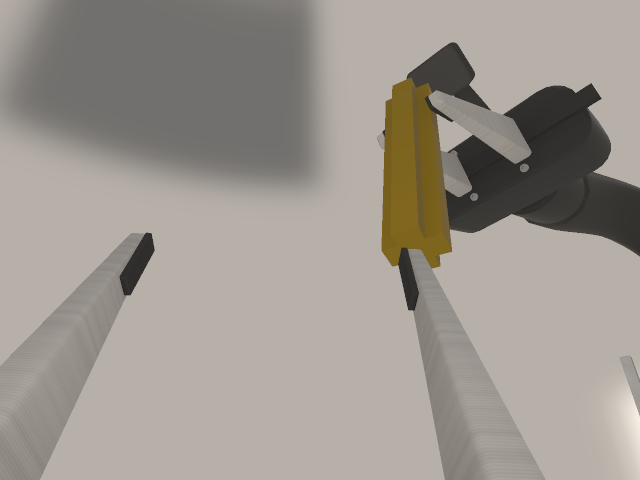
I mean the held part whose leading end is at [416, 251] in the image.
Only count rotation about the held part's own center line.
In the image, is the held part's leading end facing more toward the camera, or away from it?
Toward
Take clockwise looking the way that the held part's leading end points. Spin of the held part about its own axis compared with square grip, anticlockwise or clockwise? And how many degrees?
Anticlockwise, 17.4°
